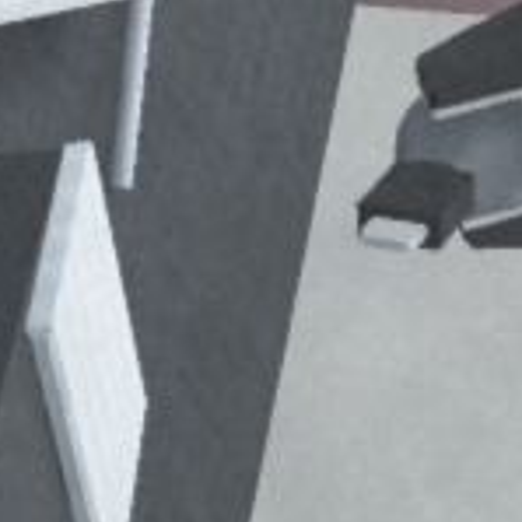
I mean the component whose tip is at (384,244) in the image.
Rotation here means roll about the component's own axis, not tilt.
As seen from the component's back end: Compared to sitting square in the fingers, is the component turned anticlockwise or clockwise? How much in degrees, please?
13 deg anticlockwise

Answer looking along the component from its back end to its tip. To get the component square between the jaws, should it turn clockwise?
yes

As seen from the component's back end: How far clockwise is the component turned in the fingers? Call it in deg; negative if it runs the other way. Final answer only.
-13
